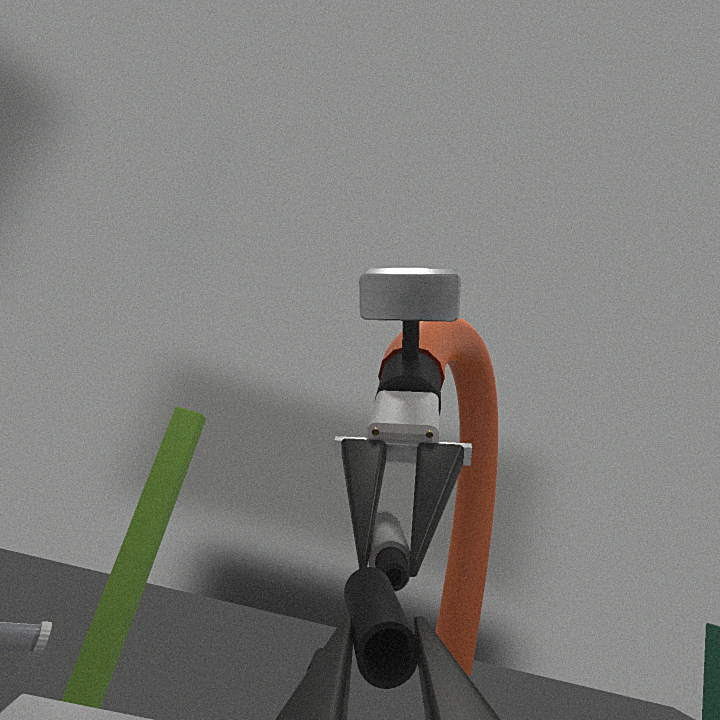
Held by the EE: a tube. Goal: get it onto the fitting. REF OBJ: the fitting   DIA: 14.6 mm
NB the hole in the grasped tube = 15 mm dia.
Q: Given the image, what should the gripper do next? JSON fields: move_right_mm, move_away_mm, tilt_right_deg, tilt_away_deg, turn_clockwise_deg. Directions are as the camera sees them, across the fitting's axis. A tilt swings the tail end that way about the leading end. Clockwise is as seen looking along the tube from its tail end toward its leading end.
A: {"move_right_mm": 11.4, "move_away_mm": -0.2, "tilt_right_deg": -6, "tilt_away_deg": -2, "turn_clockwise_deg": 0}
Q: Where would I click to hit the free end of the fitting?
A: (394, 577)
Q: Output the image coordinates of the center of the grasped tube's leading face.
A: (367, 591)
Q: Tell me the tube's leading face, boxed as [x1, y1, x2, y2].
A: [344, 566, 391, 616]
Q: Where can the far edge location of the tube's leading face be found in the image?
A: (370, 615)
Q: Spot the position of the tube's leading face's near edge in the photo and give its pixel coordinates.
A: (364, 567)
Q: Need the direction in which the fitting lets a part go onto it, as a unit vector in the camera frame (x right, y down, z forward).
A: [-0.02, 0.11, 0.99]
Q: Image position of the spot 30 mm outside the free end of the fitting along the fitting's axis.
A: (400, 606)
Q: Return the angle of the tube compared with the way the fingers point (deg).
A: 9 degrees
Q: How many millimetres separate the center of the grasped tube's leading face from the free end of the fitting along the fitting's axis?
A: 10 mm
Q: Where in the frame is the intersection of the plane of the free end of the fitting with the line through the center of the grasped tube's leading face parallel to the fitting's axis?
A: (367, 581)
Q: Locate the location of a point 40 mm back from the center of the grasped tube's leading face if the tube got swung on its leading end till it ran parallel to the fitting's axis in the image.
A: (370, 639)
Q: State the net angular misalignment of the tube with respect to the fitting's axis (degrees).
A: 6 degrees
